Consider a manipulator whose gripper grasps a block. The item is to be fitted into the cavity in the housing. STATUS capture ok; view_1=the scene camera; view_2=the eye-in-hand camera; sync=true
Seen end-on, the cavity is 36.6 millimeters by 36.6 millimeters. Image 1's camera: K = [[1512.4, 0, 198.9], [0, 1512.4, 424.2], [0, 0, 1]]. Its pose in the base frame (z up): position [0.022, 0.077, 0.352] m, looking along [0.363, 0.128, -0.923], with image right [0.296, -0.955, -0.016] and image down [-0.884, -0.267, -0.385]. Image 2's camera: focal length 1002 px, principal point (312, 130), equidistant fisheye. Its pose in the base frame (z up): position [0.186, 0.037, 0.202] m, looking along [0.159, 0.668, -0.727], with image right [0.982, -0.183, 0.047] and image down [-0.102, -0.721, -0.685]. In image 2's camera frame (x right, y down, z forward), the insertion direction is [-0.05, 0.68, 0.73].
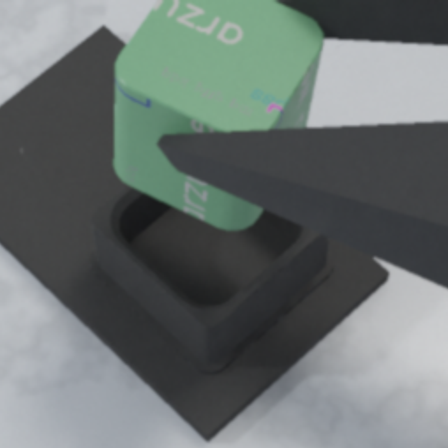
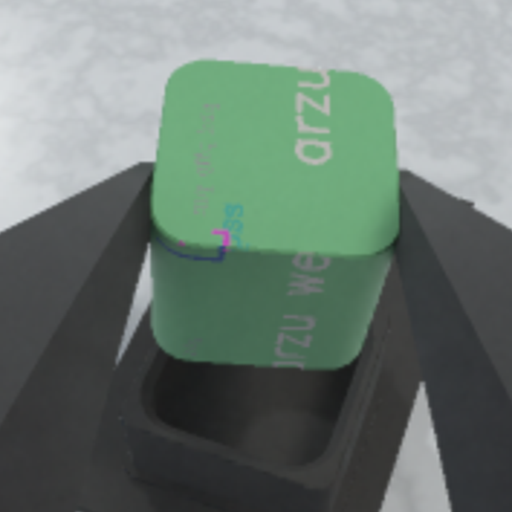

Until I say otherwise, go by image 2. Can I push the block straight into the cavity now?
No. Tilt the block's top 4° left and 3° away from the camera, pivoting on its bottom. Roll it 18° clockwise, as seen from its top. Then push it straight in.
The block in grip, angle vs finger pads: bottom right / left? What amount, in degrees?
left, 4°
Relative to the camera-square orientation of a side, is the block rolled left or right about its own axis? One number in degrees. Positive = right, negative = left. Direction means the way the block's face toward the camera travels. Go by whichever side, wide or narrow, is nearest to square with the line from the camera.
5
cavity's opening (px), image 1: (211, 219)
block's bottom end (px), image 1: (209, 149)
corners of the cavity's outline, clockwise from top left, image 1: (106, 219), (212, 130), (316, 220), (209, 313)
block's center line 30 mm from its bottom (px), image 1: (219, 65)
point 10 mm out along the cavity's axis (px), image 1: (210, 198)
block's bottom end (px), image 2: (260, 275)
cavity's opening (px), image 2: (259, 364)
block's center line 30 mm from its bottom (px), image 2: (276, 169)
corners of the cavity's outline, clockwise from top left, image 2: (208, 268), (372, 318), (318, 471), (138, 411)
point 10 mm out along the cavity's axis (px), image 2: (259, 339)
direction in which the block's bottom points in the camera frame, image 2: [-0.12, 0.65, 0.75]
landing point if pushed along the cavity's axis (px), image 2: (259, 365)
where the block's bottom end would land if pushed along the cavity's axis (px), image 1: (211, 220)
